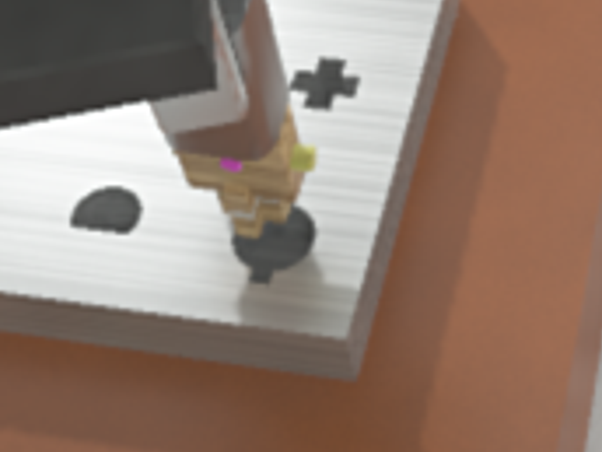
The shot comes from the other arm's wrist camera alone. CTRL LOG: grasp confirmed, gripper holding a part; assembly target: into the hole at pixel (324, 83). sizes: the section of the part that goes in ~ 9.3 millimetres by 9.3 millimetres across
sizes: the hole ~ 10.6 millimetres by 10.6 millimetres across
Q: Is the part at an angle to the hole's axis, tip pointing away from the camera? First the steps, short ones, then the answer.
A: If it were straight, the part would be seen about 37° from end-on
It's seen about 32° from end-on
Its top leans 37 - 32 = 5° toward the camera, so its tip points away from the camera
So: yes
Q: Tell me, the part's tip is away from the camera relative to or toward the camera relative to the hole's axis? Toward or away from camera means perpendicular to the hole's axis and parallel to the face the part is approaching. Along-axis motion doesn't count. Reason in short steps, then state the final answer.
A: Tip at [257, 210], hole at [324, 83]
Gap along the axis ≈ 0.5 mm
Pushed straight in, it lands at [257, 212]
Its miss has a component of 108.6 px toward the camera
Scale that way ≈ 5.18 px/mm
Offset = 108.6 / 5.18 = 21.0 mm
So: toward
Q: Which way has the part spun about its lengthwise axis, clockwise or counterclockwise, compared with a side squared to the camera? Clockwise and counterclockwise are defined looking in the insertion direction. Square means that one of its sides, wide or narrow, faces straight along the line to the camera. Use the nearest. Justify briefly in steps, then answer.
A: Across its tip, its midline runs from [227, 205] to [286, 214]
Square to the camera, that would run from [227, 219] to [286, 200]
So it's rolled about 30° clockwise
So: clockwise
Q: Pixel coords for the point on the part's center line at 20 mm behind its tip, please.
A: [233, 134]
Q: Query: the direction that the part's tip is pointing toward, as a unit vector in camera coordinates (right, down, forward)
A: [0.03, 0.57, 0.82]
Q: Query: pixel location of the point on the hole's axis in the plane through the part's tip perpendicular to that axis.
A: [324, 81]
